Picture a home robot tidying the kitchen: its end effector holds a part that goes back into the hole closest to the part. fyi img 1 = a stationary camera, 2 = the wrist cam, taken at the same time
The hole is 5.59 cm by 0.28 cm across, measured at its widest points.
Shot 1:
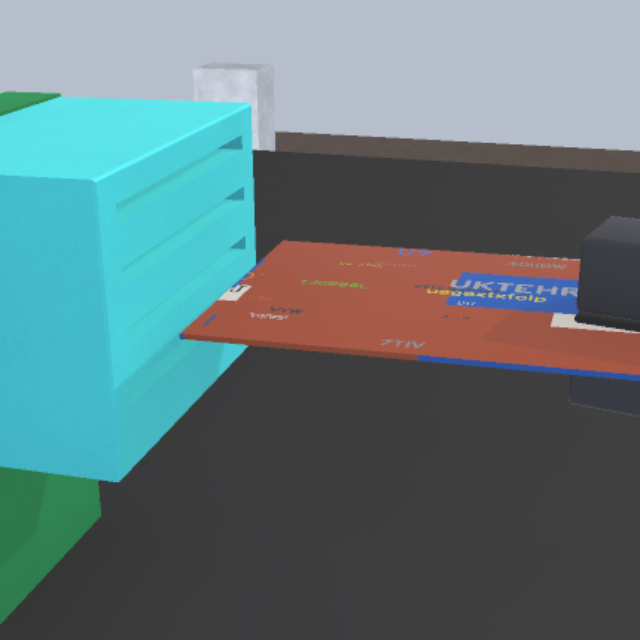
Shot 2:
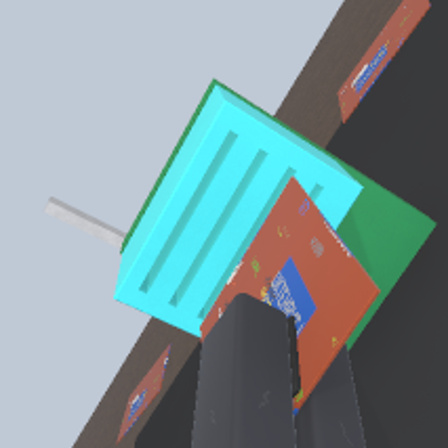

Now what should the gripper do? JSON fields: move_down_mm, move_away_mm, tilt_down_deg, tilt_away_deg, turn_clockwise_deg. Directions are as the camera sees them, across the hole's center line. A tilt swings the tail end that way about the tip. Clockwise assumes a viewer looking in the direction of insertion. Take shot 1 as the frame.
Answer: {"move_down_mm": 0.7, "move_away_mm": 0.2, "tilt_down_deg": 0, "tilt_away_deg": 0, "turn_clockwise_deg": 0}
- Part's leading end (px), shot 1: (236, 283)
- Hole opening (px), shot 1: (193, 284)
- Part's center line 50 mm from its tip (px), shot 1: (526, 305)
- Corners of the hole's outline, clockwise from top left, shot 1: (126, 329), (245, 235), (245, 249), (127, 346)
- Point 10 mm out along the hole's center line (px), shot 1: (246, 288)
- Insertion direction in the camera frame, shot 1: [-0.95, -0.10, 0.28]
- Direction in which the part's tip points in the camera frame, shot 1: [-0.96, -0.10, 0.28]
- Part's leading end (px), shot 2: (245, 254)
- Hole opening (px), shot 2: (245, 246)
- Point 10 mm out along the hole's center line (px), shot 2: (248, 257)
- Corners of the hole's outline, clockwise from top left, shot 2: (288, 166), (296, 170), (204, 320), (196, 317)
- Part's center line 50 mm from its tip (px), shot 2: (268, 326)
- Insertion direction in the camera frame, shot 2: [-0.23, -0.43, 0.87]
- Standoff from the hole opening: 8 mm
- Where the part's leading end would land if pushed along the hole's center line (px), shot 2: (243, 245)
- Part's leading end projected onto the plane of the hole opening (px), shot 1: (193, 280)
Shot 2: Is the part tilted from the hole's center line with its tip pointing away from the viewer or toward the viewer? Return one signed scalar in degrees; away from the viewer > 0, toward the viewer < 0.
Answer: 0
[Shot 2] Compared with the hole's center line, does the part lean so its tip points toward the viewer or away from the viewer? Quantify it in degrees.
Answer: 0°
